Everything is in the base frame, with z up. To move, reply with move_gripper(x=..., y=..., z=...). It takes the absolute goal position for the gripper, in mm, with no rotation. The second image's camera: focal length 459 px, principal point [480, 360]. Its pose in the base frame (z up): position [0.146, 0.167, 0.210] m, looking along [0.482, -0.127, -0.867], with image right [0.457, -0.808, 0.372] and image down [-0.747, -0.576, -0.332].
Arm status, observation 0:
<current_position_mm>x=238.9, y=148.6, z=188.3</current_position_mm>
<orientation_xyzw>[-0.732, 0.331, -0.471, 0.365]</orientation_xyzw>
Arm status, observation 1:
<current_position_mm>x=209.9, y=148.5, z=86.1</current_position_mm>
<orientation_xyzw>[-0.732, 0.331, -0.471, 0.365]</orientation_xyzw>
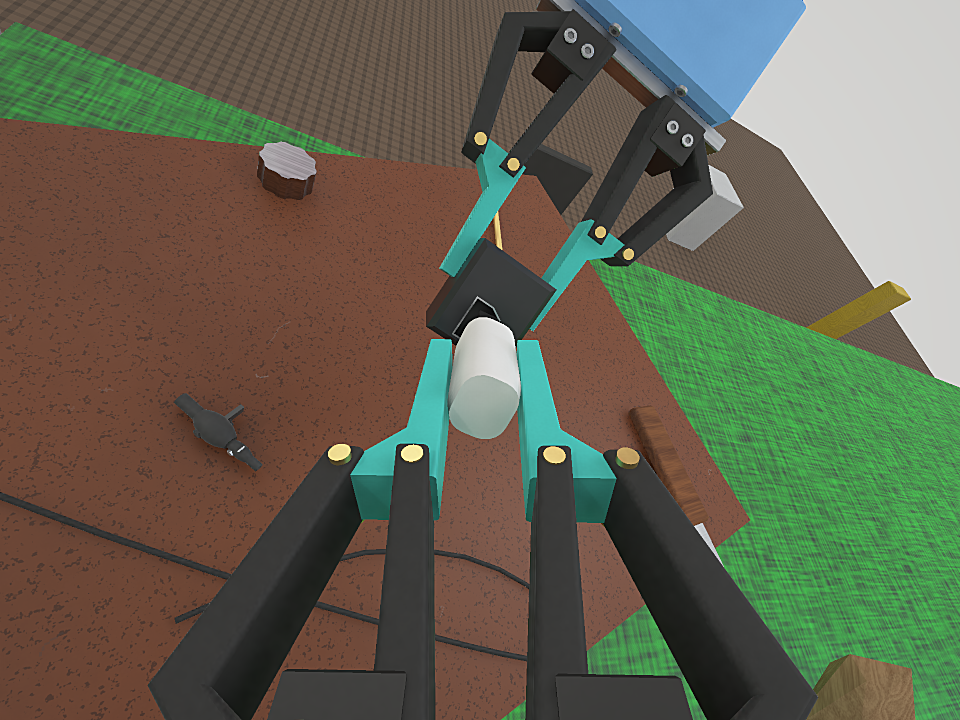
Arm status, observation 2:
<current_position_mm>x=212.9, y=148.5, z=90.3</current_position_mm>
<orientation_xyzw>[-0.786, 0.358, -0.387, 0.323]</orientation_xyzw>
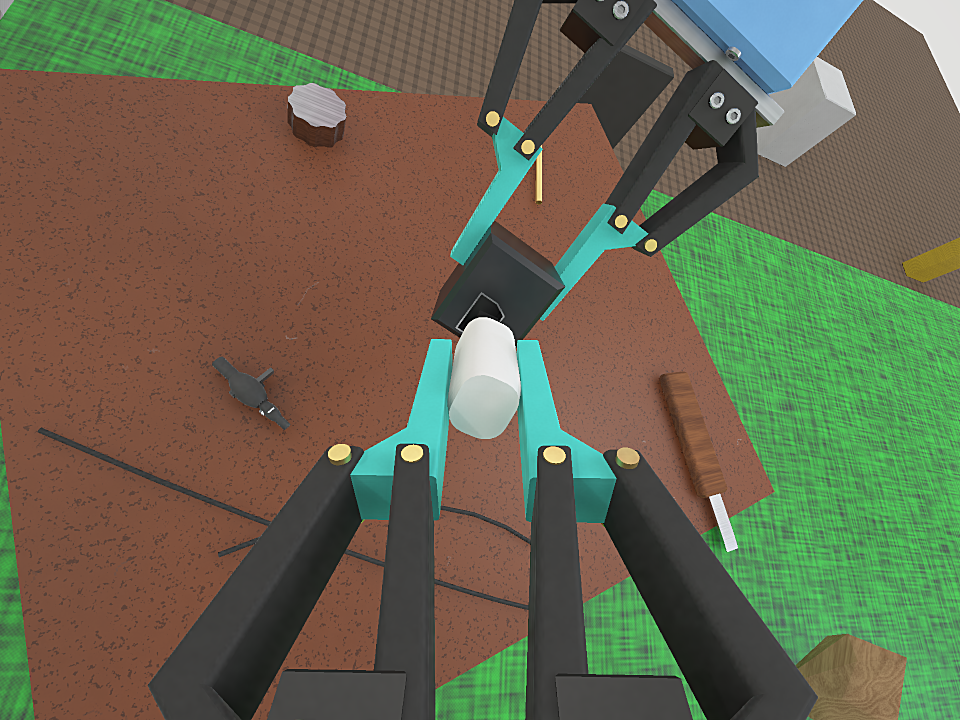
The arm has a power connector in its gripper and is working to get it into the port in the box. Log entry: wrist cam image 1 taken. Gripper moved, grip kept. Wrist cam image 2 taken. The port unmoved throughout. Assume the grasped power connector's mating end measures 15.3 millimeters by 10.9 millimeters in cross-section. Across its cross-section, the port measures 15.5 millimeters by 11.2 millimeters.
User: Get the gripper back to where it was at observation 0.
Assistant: move_gripper(x=238.9, y=148.6, z=188.3)
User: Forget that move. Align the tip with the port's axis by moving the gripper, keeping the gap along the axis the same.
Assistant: move_gripper(x=213.4, y=150.5, z=91.3)
